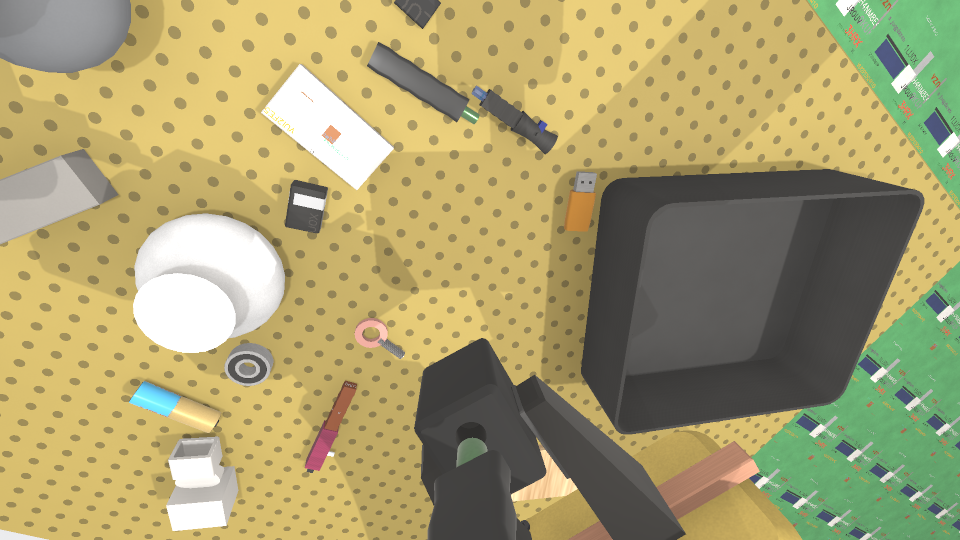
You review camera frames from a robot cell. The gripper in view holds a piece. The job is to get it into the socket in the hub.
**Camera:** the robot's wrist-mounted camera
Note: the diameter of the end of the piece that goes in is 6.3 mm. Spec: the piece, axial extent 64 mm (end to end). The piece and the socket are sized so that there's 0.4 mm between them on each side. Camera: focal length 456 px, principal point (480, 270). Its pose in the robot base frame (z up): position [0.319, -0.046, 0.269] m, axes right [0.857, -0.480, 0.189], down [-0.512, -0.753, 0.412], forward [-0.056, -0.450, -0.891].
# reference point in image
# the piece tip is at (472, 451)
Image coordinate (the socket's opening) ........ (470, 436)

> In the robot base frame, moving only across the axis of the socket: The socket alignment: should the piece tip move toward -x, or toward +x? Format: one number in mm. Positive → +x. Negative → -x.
-1.1
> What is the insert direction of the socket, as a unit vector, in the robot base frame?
[0.00, -0.26, -0.97]
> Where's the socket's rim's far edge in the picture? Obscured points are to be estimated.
(471, 450)
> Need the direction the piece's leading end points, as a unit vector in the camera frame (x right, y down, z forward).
[-0.01, -0.16, 0.99]
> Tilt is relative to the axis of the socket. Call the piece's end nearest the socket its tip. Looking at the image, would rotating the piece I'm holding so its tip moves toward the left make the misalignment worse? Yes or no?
No
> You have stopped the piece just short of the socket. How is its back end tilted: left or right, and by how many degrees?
Left, 2.4°
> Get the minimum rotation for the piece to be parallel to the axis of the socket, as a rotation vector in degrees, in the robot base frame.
[3, 1, 0]
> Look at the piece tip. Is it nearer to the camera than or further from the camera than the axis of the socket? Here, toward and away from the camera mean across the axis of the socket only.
Nearer
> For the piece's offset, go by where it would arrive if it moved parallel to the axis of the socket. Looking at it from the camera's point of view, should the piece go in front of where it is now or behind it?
behind
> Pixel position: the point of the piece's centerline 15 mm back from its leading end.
(472, 497)
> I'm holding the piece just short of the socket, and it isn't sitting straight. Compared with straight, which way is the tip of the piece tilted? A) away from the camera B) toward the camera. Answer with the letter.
A
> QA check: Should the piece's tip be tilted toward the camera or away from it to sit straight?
The tip should be tilted 2.6° toward the camera.
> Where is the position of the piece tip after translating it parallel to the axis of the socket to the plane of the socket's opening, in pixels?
(470, 428)
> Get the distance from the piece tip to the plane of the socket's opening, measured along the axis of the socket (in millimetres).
8.9
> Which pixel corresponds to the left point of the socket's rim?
(455, 437)
